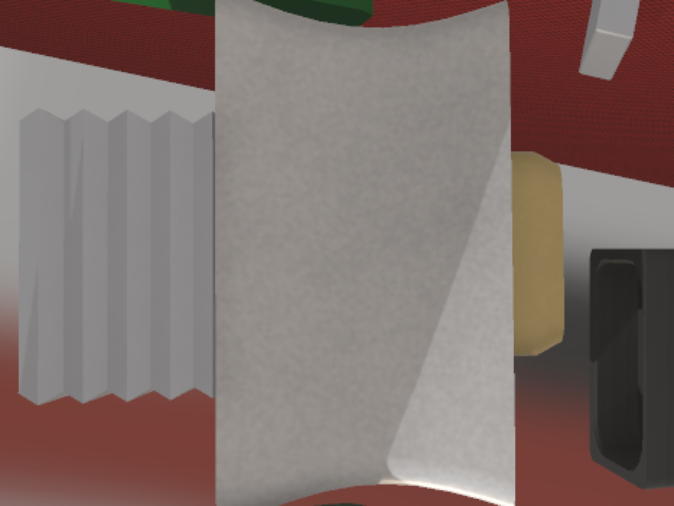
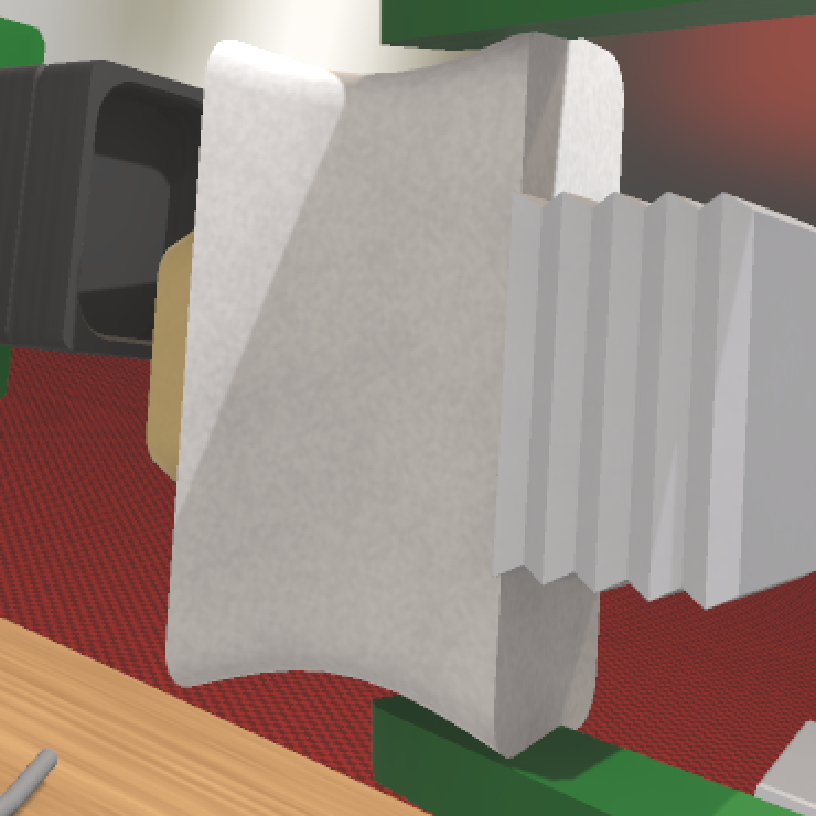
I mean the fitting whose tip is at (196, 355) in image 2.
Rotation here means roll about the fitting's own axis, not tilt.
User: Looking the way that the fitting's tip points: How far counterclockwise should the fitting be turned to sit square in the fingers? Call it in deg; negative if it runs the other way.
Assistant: 6
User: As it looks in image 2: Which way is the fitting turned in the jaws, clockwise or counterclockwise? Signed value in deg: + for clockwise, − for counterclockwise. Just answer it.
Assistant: 6
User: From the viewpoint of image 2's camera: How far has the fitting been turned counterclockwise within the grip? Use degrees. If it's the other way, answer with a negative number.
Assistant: -6
